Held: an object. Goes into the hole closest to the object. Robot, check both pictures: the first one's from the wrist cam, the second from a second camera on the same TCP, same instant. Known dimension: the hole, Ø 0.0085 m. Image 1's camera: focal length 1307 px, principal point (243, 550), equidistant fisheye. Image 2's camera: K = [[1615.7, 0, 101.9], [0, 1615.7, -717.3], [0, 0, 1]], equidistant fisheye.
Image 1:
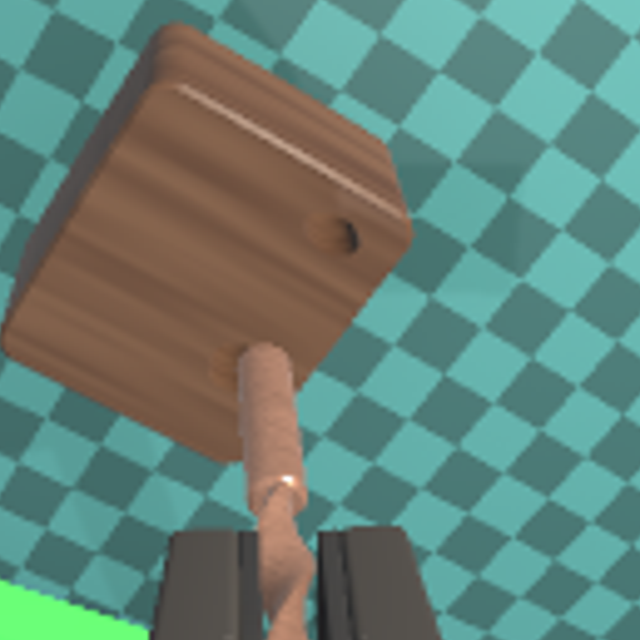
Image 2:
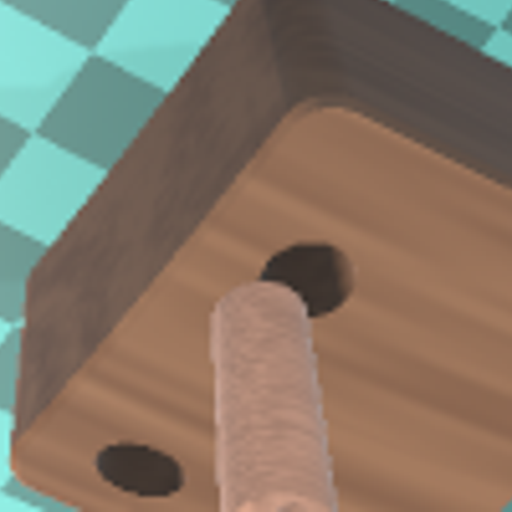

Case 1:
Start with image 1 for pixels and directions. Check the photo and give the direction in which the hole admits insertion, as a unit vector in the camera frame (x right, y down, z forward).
[-0.01, -0.62, 0.78]
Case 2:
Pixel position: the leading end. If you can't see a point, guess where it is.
(263, 364)
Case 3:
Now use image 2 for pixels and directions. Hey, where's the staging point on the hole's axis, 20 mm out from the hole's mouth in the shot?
(334, 416)
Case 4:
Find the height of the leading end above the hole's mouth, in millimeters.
2.4 mm
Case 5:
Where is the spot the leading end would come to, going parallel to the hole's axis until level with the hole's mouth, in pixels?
(257, 300)
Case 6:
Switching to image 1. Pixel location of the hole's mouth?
(234, 367)
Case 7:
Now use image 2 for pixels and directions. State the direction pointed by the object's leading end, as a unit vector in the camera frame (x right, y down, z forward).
[0.04, 0.09, 1.00]
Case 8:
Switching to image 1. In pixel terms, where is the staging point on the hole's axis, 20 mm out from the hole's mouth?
(236, 438)
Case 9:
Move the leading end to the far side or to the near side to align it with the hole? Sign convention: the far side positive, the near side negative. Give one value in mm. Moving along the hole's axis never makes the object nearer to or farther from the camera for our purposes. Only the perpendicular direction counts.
1.8
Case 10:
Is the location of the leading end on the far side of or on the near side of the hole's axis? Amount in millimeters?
Near side, 1.8 mm
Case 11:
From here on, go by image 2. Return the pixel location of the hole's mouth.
(307, 280)
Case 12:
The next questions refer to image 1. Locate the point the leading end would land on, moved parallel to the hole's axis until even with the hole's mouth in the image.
(262, 356)
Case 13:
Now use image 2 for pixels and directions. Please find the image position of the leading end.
(259, 315)
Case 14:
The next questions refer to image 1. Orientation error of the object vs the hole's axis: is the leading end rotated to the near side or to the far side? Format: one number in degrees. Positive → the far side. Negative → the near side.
-4
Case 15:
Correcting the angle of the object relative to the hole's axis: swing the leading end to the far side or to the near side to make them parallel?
Far side
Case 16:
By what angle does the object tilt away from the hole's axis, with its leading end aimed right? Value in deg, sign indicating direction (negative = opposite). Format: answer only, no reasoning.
-2
